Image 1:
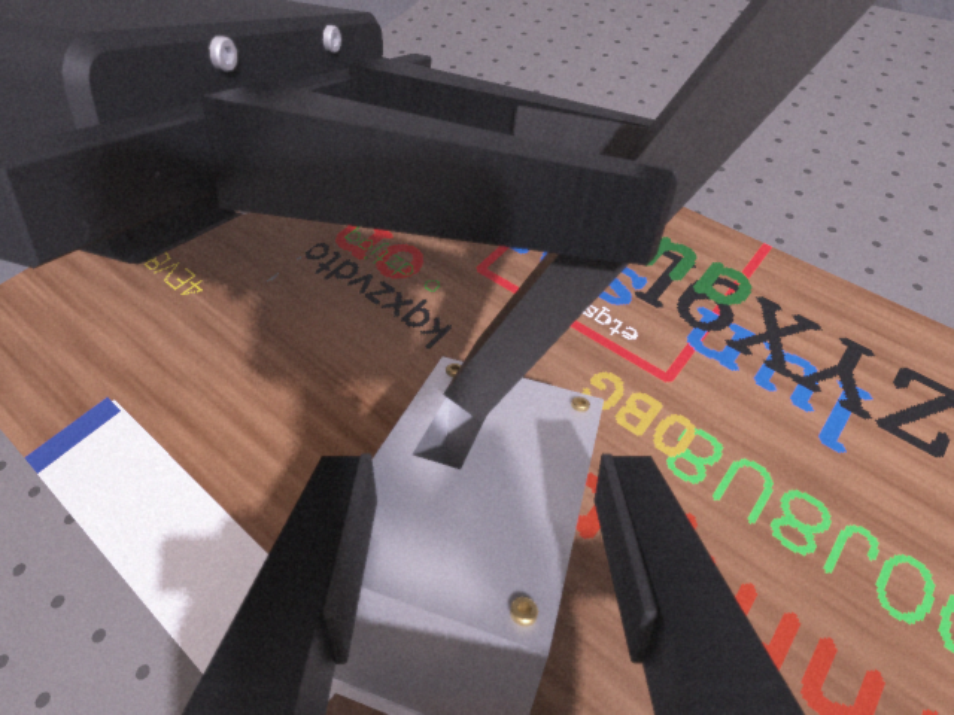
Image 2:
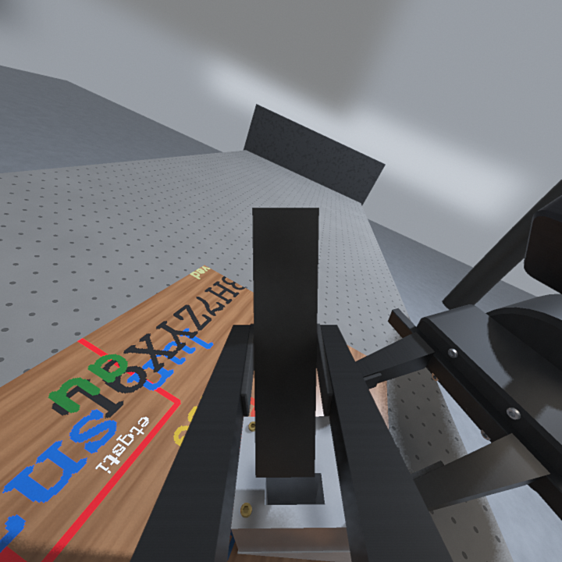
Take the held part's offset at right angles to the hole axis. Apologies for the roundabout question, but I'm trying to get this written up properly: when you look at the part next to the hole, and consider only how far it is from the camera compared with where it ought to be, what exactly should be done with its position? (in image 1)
Move it closer to the camera
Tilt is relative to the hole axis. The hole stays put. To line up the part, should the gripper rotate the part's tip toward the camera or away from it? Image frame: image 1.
Rotate the tip 7° toward the camera.
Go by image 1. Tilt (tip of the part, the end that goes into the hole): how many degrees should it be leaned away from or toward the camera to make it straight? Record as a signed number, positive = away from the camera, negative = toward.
-7°
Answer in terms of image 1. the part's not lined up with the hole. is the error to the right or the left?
to the right
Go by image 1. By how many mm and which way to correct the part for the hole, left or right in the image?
4.2 mm left
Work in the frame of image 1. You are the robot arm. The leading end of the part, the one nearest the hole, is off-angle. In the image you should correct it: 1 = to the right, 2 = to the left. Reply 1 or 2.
1
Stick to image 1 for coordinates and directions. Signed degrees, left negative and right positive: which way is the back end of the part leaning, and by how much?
+26°
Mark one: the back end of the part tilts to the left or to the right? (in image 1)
right
